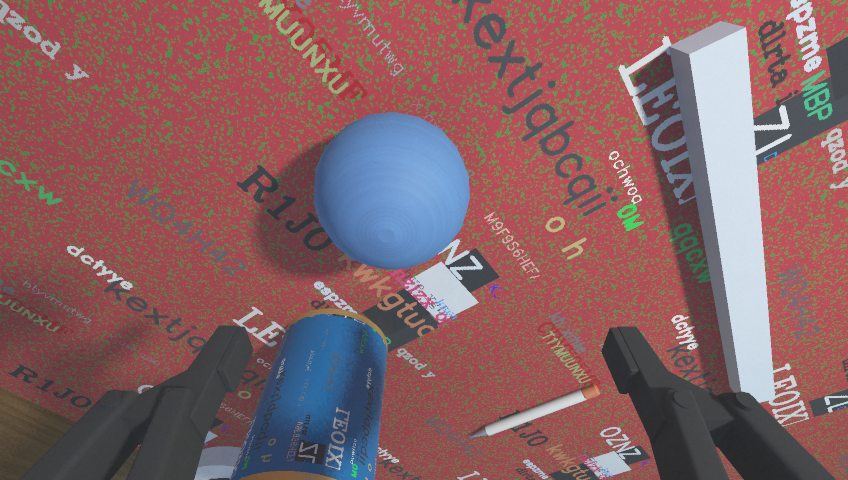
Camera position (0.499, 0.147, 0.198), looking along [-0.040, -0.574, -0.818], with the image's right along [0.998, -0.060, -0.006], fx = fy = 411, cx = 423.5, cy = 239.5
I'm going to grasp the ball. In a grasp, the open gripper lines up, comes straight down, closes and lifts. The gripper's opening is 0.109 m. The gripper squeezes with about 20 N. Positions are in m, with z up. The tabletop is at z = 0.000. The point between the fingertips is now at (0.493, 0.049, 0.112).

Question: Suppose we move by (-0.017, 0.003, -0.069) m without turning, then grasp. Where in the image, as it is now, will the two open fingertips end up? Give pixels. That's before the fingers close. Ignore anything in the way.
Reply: (265, 214) and (511, 214)

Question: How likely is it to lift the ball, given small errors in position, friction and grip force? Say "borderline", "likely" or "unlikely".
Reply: likely
